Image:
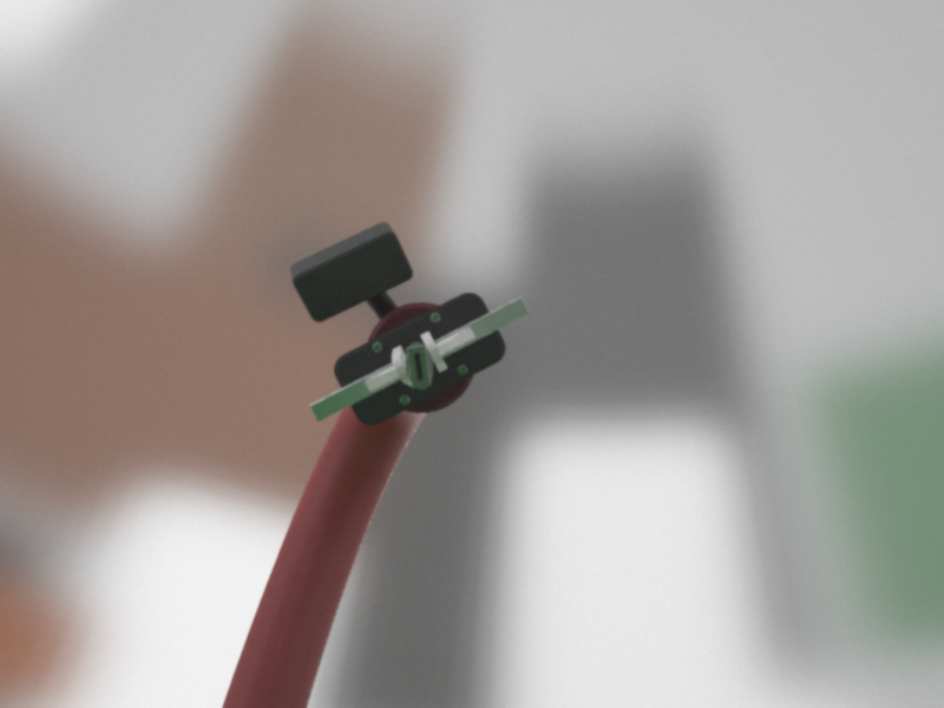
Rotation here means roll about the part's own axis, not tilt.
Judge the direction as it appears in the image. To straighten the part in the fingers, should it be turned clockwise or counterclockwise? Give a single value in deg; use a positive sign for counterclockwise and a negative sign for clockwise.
19
